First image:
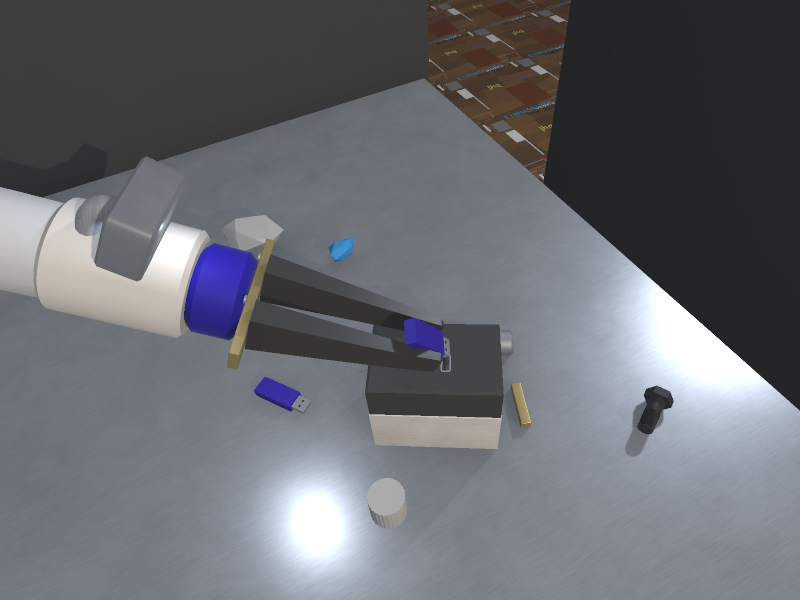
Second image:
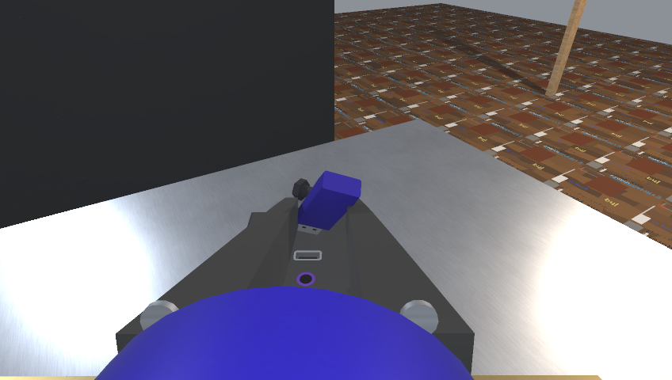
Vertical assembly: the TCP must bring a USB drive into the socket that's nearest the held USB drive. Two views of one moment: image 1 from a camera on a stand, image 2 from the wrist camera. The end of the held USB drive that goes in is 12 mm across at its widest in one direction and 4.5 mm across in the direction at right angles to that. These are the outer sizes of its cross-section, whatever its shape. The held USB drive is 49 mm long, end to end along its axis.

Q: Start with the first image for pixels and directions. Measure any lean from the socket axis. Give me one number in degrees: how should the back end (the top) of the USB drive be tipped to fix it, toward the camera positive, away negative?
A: -22.2°
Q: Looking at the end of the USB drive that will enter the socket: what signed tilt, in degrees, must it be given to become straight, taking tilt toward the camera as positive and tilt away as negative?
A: 22.2°
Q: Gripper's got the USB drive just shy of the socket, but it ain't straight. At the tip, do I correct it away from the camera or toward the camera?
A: Toward
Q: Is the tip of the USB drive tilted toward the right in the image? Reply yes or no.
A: yes
